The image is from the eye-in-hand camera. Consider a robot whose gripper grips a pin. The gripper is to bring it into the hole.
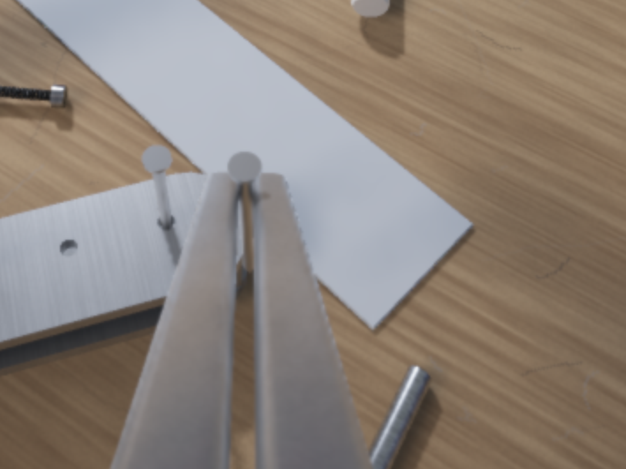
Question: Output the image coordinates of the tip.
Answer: [249, 272]
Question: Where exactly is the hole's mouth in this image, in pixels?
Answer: [68, 247]
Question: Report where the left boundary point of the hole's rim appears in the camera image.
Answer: [59, 249]
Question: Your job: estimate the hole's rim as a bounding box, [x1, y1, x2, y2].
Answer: [59, 239, 77, 256]
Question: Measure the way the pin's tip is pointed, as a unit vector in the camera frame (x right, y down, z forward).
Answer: [0.04, 0.62, 0.78]
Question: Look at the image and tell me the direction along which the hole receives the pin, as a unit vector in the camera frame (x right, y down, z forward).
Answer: [0.02, 0.61, 0.79]
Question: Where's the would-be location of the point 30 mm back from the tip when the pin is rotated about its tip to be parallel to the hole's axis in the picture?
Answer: [249, 198]
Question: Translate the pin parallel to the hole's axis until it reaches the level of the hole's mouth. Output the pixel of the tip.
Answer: [249, 286]
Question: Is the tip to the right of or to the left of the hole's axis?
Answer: Right
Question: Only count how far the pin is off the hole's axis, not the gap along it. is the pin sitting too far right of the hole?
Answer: yes
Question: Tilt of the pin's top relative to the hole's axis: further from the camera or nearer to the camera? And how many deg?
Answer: Further, 1 degree
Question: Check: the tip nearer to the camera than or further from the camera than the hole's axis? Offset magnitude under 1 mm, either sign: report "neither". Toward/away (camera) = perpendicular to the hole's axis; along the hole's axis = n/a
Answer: Nearer
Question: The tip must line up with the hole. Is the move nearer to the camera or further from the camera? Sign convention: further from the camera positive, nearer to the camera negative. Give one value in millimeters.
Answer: 16
